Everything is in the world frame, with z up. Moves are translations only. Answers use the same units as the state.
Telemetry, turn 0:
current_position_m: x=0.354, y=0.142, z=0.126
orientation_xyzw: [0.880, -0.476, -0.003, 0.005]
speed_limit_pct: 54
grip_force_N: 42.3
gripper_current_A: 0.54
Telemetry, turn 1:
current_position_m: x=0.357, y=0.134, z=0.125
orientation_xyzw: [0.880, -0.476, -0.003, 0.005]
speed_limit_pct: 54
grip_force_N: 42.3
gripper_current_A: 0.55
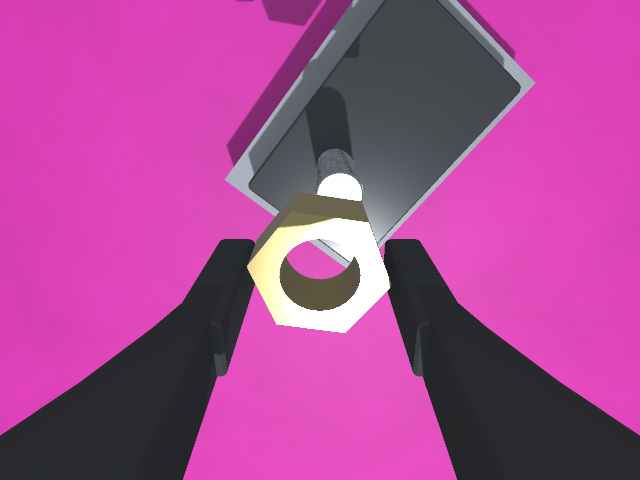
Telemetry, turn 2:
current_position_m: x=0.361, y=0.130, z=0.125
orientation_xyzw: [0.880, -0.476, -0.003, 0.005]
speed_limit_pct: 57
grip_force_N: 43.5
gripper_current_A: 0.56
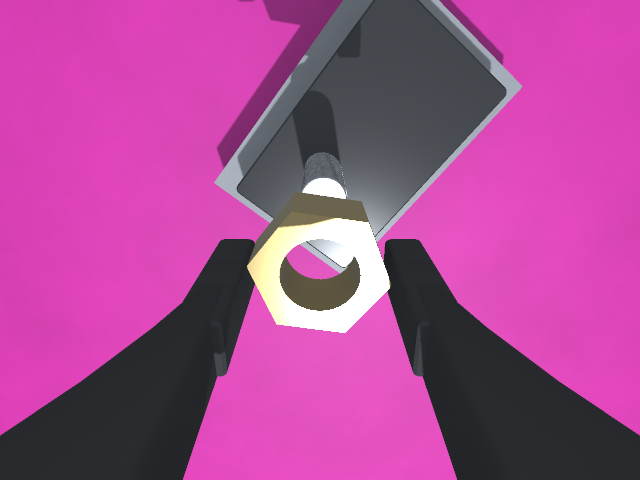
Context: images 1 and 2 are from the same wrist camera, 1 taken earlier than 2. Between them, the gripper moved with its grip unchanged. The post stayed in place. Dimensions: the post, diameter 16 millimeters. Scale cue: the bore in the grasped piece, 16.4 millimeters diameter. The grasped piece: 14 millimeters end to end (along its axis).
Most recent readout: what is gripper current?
0.56 A
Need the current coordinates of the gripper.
x=0.361, y=0.130, z=0.125
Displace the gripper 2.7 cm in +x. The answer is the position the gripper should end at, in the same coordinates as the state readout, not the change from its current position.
x=0.388, y=0.130, z=0.125
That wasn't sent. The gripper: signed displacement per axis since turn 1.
x=0.004, y=-0.004, z=0.000
